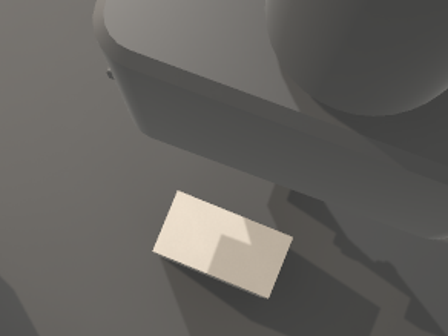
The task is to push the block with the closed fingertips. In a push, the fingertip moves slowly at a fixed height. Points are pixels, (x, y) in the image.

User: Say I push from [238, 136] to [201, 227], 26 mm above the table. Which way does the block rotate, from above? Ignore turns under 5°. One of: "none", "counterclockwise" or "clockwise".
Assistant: counterclockwise
